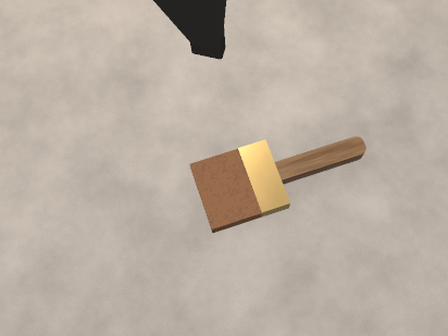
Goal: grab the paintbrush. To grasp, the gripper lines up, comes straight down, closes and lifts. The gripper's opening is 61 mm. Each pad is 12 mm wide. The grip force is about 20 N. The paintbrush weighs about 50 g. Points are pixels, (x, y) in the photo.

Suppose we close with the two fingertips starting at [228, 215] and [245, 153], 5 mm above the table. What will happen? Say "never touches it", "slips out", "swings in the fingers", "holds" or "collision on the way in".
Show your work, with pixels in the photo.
Way in: a finger hits the paintbrush at [253, 149].
Answer: collision on the way in
